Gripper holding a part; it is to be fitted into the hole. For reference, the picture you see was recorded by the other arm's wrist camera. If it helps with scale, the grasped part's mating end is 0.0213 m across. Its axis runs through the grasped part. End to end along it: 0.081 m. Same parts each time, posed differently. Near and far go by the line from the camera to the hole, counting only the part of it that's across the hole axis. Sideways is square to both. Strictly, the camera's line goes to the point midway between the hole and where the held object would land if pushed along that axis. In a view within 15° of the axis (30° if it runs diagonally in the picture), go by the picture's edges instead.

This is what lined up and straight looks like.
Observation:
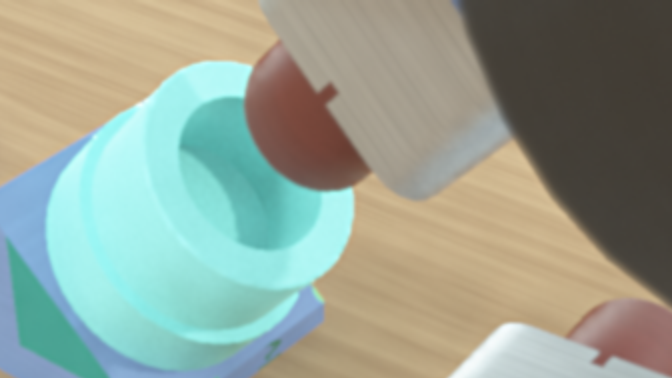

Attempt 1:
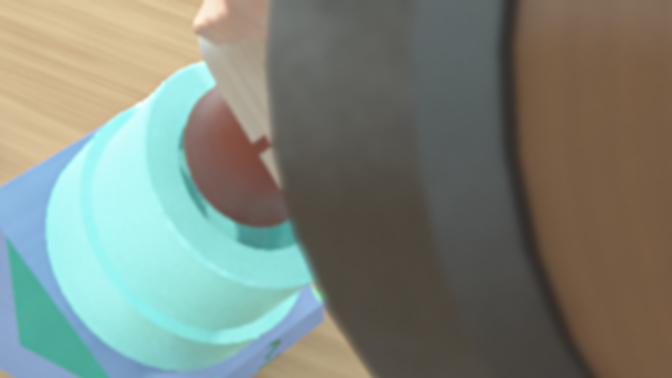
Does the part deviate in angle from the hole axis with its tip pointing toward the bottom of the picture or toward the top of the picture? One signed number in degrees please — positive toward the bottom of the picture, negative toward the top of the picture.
-5
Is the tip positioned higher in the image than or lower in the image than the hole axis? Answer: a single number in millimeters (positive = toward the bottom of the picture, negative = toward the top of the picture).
-2
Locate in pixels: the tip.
[244, 158]
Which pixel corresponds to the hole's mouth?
[251, 172]
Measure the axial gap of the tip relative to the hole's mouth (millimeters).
2

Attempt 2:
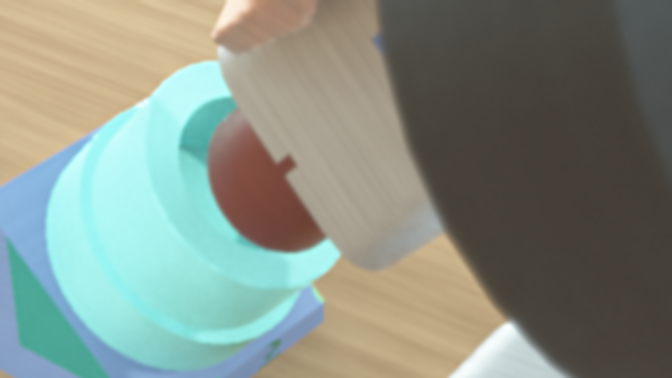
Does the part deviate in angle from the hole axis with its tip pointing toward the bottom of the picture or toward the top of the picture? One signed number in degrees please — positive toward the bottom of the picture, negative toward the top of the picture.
-2
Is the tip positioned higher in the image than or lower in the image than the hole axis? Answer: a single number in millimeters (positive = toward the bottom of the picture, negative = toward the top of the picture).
3
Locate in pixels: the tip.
[271, 183]
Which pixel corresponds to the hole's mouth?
[251, 172]
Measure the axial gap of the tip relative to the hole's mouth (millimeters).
10

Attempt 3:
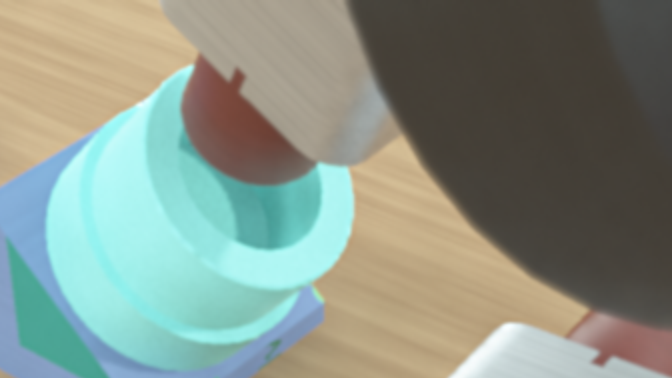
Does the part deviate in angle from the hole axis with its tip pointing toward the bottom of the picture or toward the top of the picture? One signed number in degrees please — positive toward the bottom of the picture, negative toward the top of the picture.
15
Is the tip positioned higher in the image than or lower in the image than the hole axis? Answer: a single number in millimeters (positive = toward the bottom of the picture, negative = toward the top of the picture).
-5
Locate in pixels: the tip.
[252, 125]
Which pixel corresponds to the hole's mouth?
[251, 172]
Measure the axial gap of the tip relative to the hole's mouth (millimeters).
8

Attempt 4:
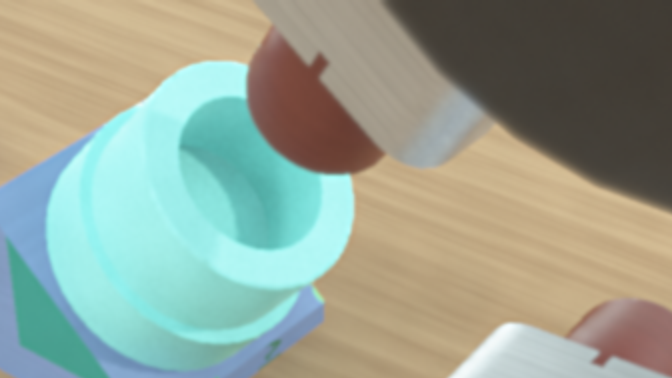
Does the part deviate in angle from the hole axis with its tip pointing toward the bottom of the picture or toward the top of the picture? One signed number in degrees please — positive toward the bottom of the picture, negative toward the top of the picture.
9
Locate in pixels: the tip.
[317, 107]
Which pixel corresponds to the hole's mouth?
[251, 172]
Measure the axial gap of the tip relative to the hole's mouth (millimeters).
24

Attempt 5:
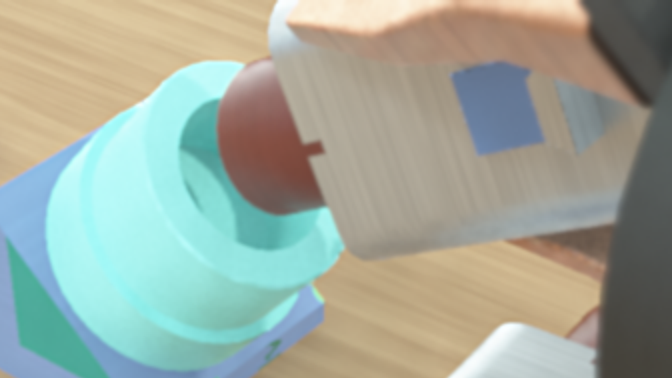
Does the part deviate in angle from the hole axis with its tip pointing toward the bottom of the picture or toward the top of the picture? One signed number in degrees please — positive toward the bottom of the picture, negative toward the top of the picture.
-20
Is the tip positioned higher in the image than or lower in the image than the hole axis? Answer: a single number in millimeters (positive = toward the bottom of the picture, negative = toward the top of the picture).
-2
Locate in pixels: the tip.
[268, 139]
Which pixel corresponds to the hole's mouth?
[251, 172]
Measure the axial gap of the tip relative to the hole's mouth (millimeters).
8

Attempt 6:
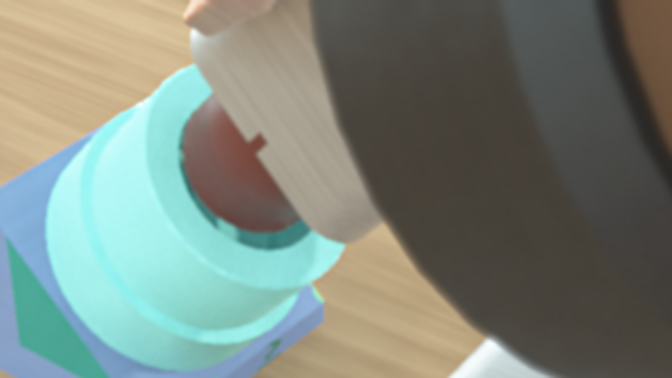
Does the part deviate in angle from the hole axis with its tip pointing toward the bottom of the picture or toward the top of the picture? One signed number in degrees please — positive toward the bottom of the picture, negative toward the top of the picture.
0
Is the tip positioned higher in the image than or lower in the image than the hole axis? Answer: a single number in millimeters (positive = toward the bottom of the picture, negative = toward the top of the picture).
-1
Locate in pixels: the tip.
[244, 167]
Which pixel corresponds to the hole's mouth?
[251, 172]
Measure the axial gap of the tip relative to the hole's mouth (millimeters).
0

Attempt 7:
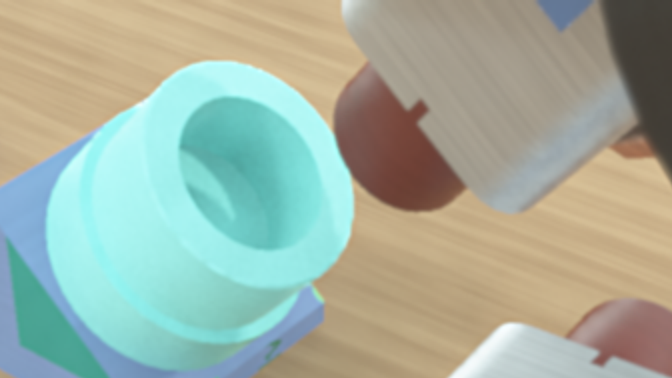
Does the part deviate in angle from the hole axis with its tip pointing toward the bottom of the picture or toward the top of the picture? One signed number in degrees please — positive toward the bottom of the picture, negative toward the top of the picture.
4
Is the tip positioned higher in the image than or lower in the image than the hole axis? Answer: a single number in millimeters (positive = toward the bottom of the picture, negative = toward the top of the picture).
10
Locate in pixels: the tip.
[397, 145]
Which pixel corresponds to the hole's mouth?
[251, 172]
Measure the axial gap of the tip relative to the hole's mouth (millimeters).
20
